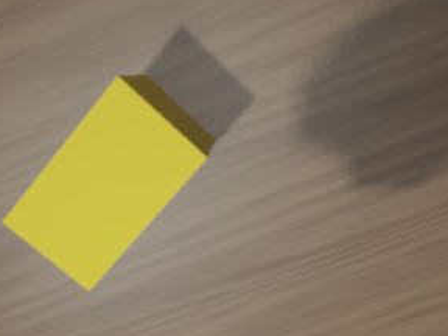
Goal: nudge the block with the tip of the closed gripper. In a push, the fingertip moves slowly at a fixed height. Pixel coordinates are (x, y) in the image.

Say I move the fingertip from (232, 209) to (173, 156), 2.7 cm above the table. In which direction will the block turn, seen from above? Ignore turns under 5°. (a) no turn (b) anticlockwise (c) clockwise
b
